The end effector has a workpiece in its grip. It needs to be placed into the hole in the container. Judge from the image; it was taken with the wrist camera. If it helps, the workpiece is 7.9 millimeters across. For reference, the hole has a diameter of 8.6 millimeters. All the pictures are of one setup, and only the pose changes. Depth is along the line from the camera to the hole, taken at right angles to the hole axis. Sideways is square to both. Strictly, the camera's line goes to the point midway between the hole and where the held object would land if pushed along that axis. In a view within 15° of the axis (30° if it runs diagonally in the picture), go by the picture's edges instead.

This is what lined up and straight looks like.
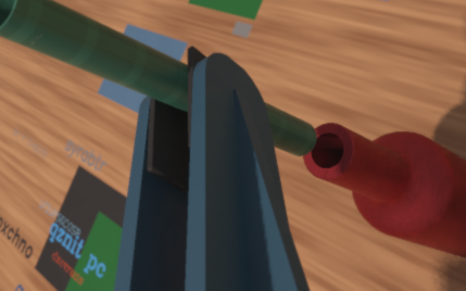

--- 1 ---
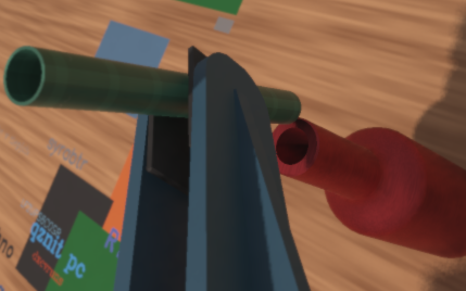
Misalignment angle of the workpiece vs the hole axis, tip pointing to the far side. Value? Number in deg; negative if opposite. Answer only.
12

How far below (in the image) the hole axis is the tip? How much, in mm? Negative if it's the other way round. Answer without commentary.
-7.5
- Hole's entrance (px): [291, 146]

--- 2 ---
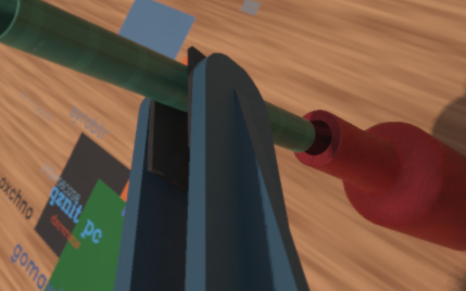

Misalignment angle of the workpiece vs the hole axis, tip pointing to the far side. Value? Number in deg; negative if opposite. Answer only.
2

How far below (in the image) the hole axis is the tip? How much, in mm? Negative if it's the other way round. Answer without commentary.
1.1
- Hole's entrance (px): [315, 137]

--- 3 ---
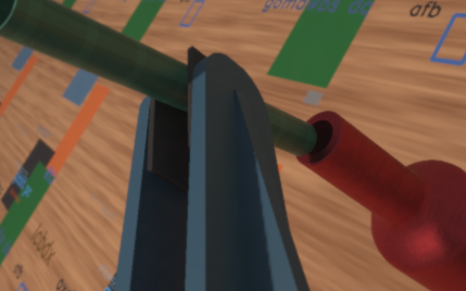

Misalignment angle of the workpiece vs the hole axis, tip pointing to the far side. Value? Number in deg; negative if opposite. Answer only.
18

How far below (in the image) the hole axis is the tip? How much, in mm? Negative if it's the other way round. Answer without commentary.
2.4
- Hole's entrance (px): [317, 137]

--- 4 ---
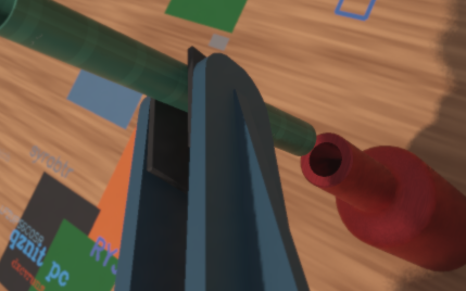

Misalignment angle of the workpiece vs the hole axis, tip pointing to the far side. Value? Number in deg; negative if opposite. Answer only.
-3

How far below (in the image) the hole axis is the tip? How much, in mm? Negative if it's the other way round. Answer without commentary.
-1.1
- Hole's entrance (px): [325, 159]

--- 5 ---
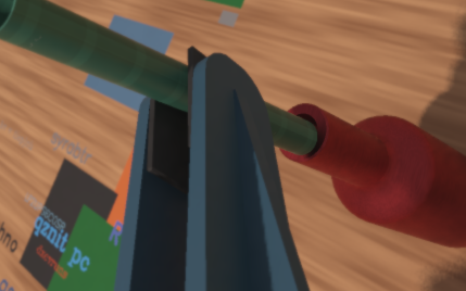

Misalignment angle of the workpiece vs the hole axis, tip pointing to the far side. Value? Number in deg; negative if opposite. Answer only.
0

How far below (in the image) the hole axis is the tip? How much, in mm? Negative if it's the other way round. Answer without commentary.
1.2
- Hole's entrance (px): [301, 131]

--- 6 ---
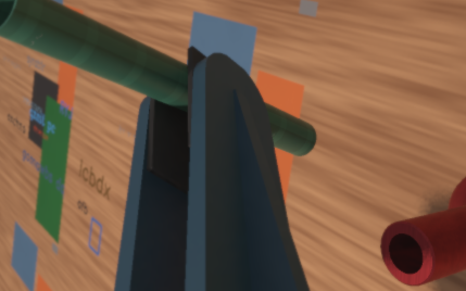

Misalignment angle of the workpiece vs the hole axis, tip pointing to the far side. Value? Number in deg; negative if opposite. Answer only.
16

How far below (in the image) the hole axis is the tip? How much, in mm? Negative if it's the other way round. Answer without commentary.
-28.0
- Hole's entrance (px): [405, 253]

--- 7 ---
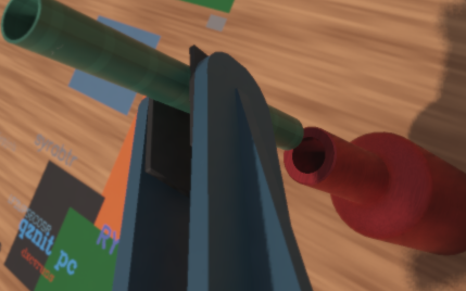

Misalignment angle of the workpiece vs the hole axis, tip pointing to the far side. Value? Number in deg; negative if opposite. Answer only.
3

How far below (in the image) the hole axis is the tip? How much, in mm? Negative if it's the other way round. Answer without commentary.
-2.8
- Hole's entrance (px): [308, 155]
